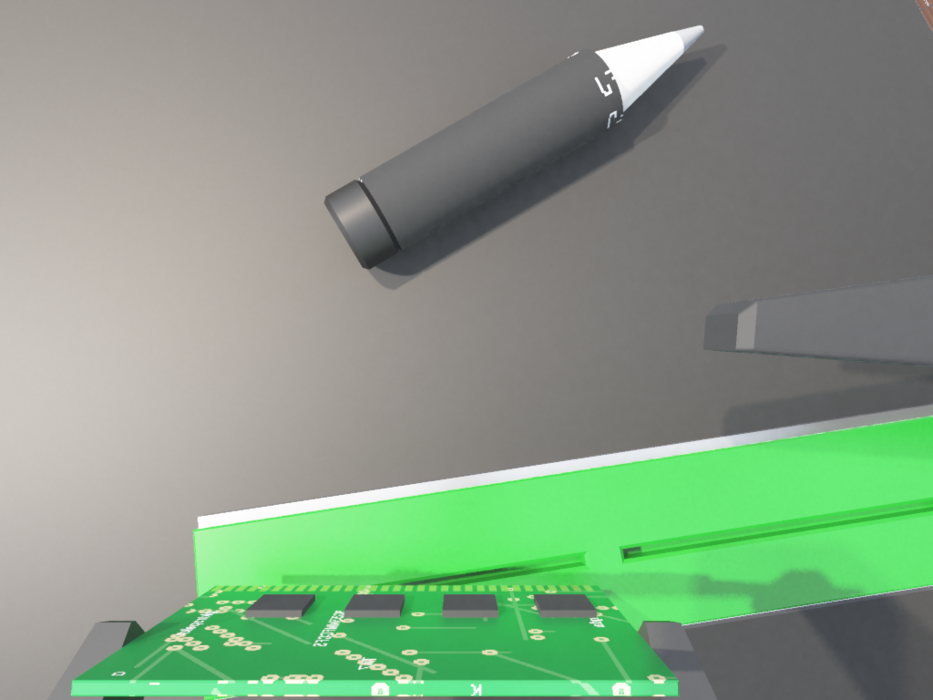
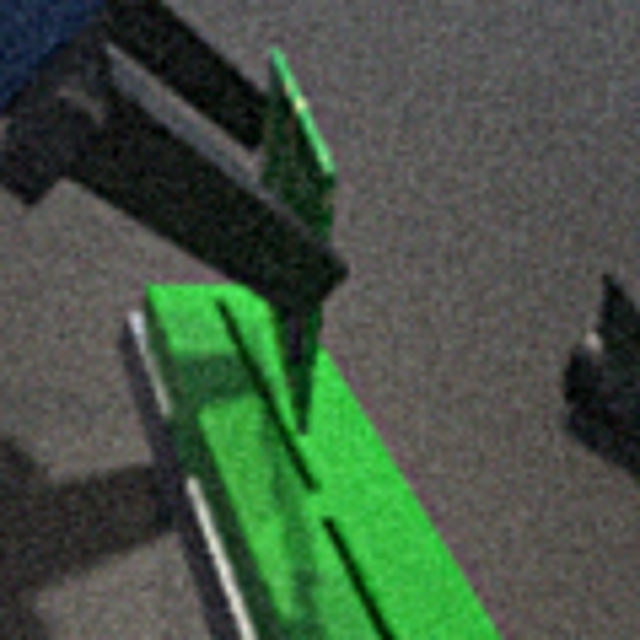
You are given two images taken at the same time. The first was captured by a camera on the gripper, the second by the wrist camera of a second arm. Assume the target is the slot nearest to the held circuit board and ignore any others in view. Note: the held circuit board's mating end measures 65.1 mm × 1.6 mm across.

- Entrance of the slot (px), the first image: [412, 587]
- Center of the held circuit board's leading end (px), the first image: [406, 590]
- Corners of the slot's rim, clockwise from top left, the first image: [240, 609], [580, 555], [582, 566], [241, 619]
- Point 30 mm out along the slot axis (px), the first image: [395, 623]
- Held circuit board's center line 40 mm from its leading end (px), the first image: [377, 681]
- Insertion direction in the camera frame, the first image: [0.01, 0.19, 0.98]
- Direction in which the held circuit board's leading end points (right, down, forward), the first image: [0.00, 0.12, 0.99]
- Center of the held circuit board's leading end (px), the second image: [276, 333]
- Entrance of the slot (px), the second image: [260, 383]
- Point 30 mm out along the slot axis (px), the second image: [288, 229]
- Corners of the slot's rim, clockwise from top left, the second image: [215, 302], [225, 302], [318, 487], [306, 487]
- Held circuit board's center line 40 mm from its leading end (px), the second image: [297, 114]
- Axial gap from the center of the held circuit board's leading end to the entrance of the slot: 1.01 cm
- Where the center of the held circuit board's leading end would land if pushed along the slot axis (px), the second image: [267, 383]
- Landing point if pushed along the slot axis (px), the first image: [411, 580]

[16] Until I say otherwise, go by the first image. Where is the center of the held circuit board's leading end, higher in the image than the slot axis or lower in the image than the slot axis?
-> Higher

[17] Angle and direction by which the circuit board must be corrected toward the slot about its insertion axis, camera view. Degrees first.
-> 9° counterclockwise

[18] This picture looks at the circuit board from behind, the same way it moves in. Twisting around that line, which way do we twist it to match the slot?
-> Counterclockwise.

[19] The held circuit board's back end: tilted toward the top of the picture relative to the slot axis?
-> No

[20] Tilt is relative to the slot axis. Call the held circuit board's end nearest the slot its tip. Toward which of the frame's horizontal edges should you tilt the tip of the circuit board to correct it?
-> Toward the bottom edge

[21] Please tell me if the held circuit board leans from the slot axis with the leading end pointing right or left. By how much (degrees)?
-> 0°

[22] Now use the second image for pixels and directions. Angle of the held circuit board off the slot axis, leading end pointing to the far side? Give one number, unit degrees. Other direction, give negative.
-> 1

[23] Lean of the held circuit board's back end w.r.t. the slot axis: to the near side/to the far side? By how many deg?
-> Near side, 1°

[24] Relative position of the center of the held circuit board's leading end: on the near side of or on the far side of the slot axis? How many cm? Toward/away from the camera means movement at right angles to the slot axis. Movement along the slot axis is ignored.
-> Far side, 0.04 cm
